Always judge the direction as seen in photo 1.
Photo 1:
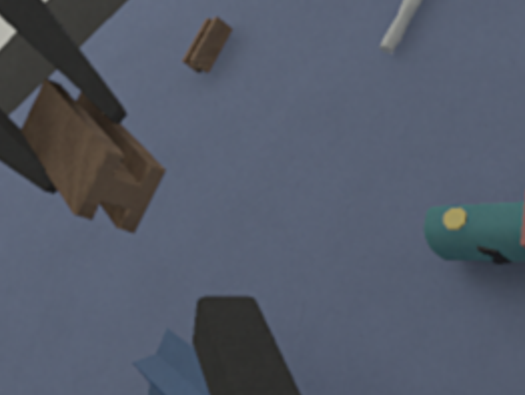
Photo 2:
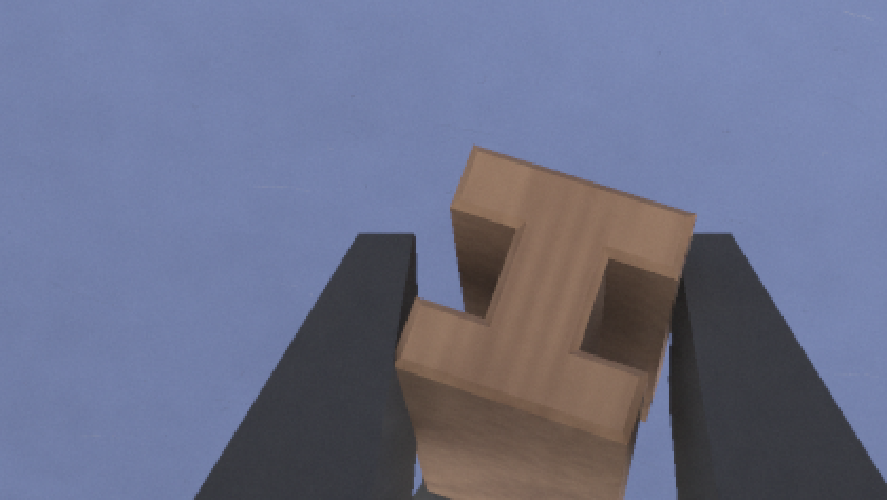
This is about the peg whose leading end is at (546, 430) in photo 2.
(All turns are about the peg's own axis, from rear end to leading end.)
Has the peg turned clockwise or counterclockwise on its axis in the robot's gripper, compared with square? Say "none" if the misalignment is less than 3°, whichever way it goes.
Counterclockwise

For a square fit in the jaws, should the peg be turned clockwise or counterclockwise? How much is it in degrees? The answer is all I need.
Clockwise, 18°
